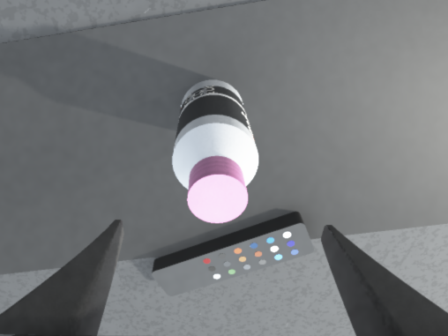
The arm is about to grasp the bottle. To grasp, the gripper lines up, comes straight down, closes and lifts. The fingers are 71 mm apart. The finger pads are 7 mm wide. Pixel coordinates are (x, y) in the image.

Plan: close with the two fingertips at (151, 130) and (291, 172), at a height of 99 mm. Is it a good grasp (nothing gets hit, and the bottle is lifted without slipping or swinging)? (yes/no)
no
